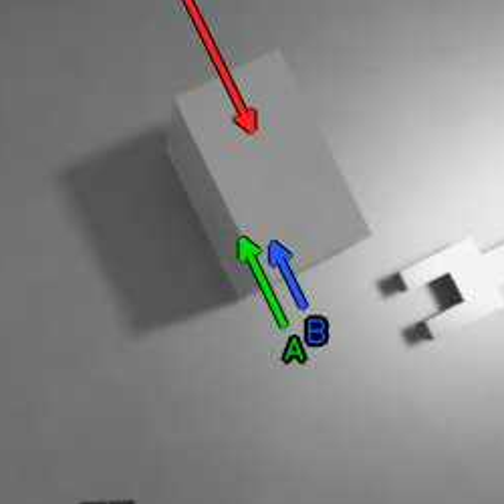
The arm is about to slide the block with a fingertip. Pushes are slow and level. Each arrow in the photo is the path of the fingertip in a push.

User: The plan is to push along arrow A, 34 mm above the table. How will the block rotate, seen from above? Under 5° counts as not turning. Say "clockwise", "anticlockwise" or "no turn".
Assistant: clockwise

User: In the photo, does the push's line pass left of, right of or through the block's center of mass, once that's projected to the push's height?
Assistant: Left of it

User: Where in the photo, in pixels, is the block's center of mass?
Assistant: [257, 187]

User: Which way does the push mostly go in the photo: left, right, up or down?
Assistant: up

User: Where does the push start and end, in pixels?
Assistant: From [283, 324] to [242, 240]
